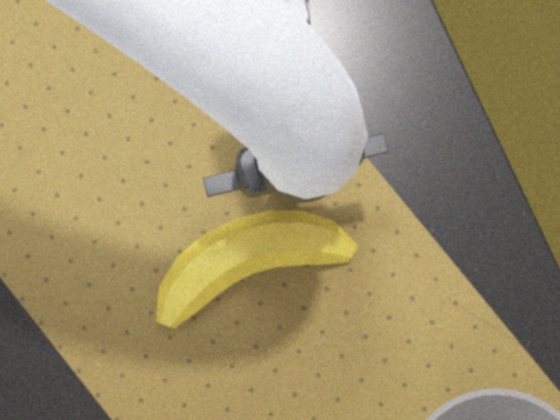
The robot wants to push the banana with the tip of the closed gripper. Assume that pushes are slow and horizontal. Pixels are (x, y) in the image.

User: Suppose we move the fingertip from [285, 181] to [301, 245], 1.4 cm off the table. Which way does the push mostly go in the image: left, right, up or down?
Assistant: down

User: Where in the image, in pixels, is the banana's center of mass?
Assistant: [247, 255]

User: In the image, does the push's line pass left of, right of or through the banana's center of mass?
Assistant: Right of it

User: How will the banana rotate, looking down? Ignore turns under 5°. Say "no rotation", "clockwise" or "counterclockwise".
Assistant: clockwise
